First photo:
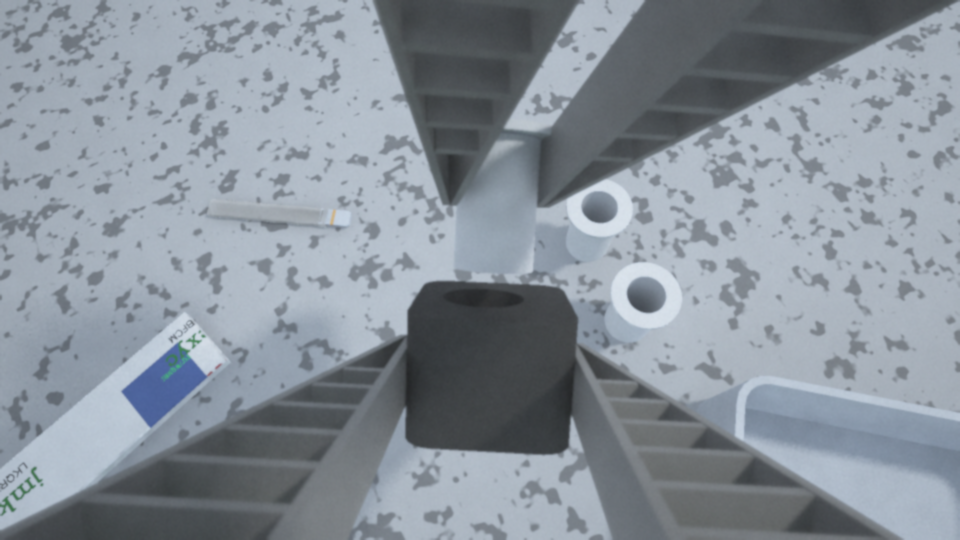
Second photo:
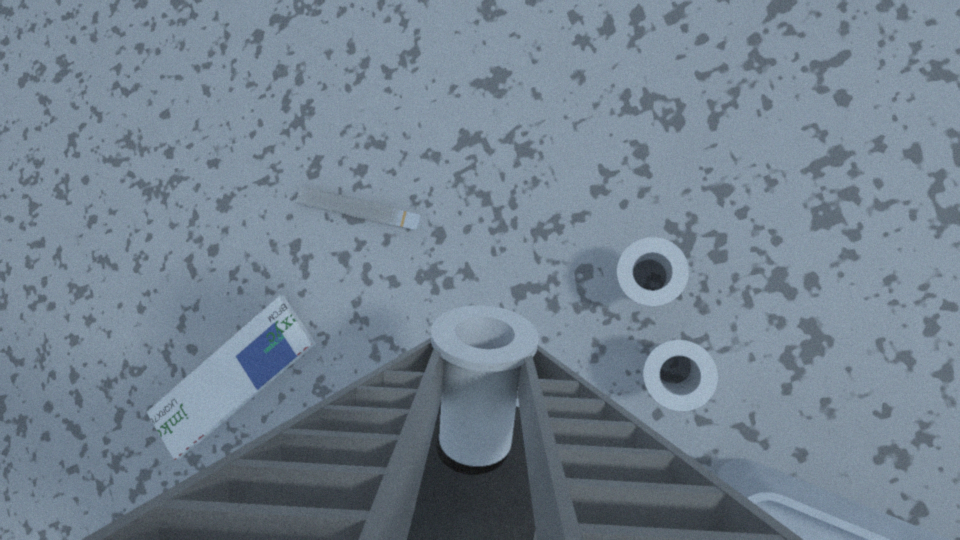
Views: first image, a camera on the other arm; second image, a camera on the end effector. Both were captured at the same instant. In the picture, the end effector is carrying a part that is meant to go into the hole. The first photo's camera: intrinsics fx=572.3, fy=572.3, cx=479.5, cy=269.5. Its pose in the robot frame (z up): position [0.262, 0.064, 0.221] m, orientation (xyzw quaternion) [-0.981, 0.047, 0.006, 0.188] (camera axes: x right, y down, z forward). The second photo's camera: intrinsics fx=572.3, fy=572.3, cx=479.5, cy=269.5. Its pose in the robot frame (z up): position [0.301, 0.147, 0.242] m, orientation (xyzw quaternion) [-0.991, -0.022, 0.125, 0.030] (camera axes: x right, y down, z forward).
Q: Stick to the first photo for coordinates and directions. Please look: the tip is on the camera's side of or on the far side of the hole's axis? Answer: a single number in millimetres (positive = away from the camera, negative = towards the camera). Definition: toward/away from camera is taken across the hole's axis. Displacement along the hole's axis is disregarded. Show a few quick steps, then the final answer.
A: The first photo: tip at (493, 269), hole at (483, 297)
The second photo: tip at (475, 439), hole at (472, 445)
Let g be the gap along the axis, d the offset away from the first photo's camera, and s the offset to the right in the first photo
s ≈ 1.9 mm
In the first photo it looks 6.5 mm out along the axis: 0.97 g + 0.23 d = 6.5
In the second photo it looks 1.6 mm out along the axis: 0.68 g + 0.71 d - 0.19 s = 1.6
Solving: g = 7.8 mm, d = -4.7 mm
Answer: -4.7
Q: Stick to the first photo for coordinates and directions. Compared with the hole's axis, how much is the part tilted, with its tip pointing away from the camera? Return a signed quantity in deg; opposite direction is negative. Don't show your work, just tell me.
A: -4
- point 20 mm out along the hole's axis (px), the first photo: (487, 213)
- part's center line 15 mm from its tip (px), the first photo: (496, 202)
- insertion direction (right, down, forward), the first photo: [-0.04, 0.98, 0.18]
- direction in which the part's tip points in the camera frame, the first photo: [-0.05, 0.99, 0.11]
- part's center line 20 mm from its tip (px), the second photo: (481, 374)
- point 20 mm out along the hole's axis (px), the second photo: (475, 387)
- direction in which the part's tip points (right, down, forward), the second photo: [-0.07, 0.90, 0.44]
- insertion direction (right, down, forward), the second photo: [-0.04, 0.87, 0.50]
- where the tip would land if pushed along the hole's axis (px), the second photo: (474, 461)
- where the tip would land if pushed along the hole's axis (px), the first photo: (491, 302)
